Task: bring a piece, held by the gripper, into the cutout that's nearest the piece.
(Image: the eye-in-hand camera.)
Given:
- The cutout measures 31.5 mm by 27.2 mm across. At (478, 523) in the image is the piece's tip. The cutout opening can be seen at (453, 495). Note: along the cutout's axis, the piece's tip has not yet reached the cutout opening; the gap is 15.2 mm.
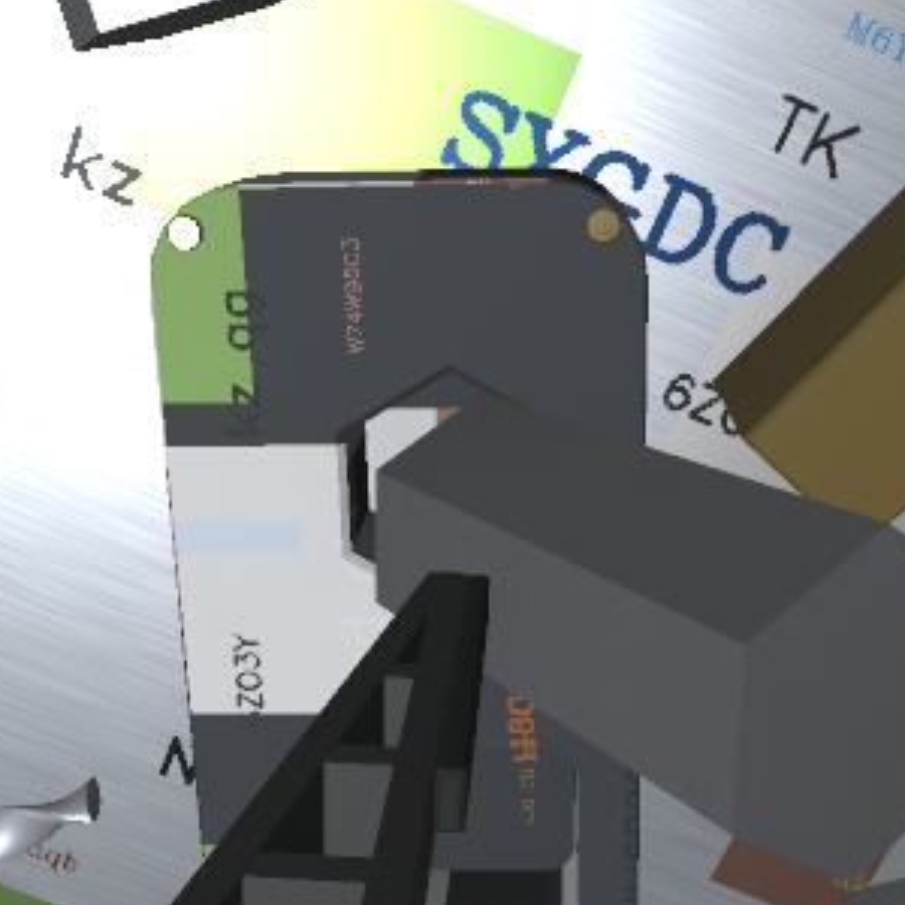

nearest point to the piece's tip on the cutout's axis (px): (444, 532)
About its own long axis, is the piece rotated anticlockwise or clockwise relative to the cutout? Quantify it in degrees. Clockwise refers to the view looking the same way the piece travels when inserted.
clockwise, 3°
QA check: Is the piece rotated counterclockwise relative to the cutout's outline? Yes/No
No
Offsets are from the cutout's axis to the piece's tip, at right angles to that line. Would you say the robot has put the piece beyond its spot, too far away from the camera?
No
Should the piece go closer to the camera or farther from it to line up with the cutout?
Farther
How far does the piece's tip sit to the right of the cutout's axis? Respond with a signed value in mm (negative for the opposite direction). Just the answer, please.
3.7
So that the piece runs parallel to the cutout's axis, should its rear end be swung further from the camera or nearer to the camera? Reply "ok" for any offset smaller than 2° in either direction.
further
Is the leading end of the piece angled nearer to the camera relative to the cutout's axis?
no
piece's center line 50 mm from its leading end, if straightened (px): (447, 706)
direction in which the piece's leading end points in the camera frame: [-0.49, -0.25, 0.84]
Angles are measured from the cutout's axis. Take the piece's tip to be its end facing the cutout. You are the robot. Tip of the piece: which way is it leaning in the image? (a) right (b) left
b
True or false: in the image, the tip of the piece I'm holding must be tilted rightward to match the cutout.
True
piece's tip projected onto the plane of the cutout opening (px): (484, 487)
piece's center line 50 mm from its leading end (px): (763, 659)
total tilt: 33°
